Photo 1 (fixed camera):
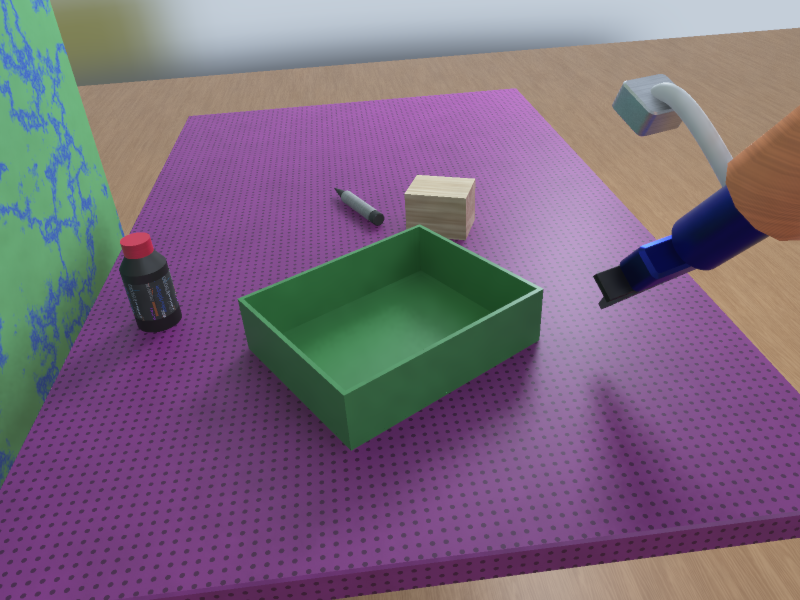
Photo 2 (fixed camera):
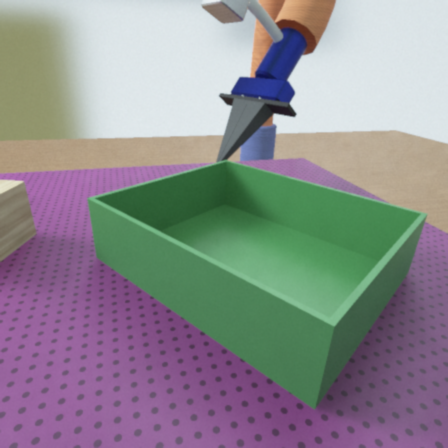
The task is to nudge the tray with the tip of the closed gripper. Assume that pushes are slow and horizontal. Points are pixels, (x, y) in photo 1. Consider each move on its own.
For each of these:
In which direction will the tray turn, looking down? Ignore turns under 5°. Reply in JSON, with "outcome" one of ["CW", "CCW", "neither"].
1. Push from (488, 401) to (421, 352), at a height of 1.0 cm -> {"outcome": "neither"}
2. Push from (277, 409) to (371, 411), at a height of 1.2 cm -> {"outcome": "CCW"}
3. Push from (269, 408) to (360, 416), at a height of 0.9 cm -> {"outcome": "CCW"}
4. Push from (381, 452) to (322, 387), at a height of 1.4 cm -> {"outcome": "CW"}
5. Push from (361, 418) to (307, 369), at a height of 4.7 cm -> {"outcome": "CW"}
